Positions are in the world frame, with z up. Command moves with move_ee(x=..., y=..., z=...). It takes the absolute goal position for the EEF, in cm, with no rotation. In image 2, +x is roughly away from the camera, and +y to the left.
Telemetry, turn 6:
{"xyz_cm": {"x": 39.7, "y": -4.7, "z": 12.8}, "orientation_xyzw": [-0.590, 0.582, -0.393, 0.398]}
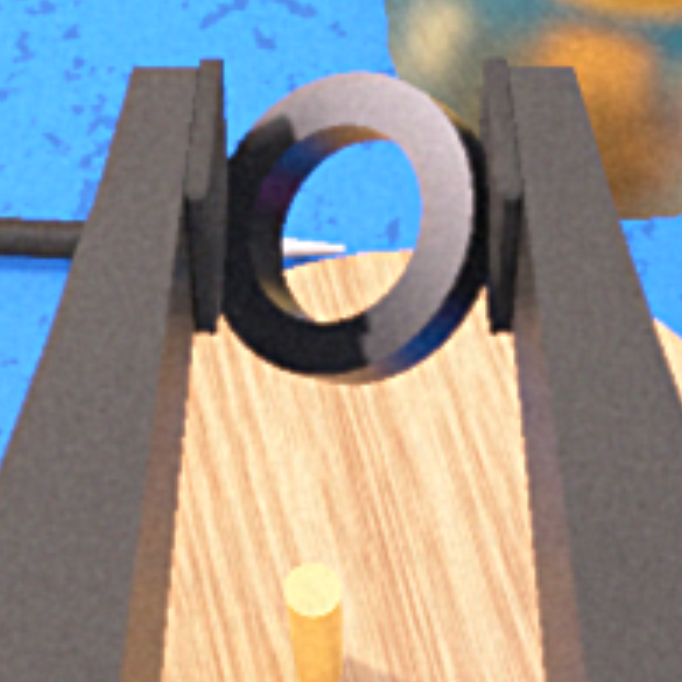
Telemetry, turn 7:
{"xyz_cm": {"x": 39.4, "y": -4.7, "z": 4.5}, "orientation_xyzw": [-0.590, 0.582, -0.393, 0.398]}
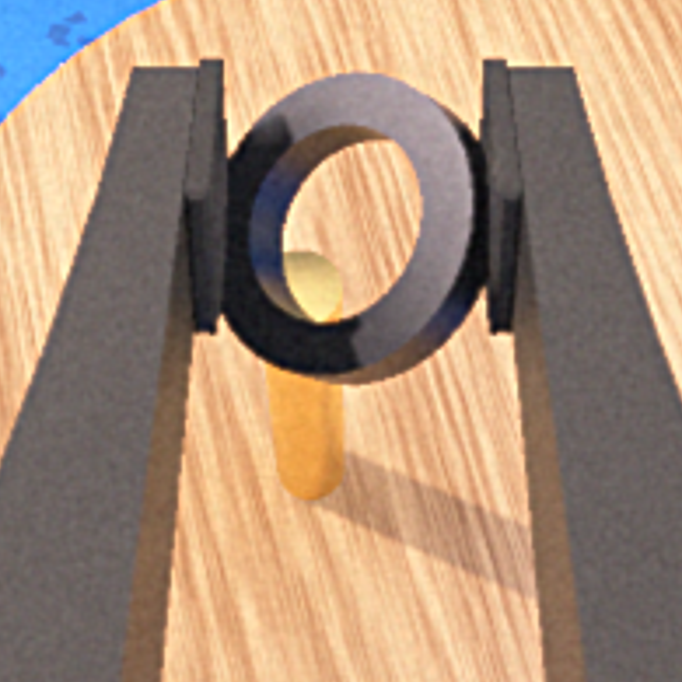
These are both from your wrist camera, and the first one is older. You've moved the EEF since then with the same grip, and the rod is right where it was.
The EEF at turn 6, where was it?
{"x": 39.7, "y": -4.7, "z": 12.8}

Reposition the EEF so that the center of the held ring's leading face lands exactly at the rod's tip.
move_ee(x=39.3, y=-4.2, z=3.7)

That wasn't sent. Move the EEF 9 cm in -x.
move_ee(x=30.4, y=-4.7, z=4.5)
